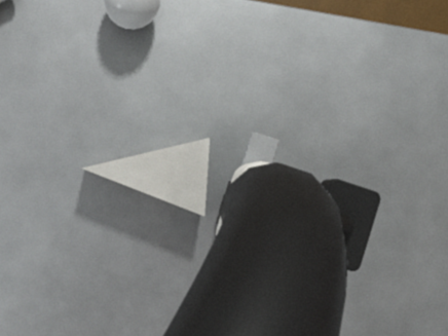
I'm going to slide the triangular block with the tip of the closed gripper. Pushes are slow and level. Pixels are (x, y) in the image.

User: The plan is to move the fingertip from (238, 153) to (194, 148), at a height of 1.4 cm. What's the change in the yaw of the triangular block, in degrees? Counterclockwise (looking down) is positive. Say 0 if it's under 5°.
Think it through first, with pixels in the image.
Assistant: In the image, it goes mostly left.
The center of mass is at (164, 174).
The push's line passes above the center of mass.
Pushing left, above the center of mass, turns it counterclockwise.
Answer: 14
